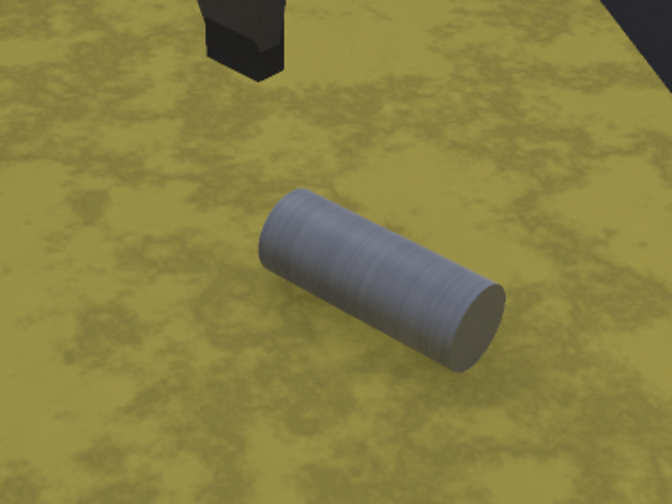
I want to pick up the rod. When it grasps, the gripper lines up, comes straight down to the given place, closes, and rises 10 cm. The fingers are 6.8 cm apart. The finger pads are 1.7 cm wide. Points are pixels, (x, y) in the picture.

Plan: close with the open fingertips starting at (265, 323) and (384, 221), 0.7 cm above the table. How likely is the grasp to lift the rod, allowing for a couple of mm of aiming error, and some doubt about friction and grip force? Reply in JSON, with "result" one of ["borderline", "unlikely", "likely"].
{"result": "likely"}
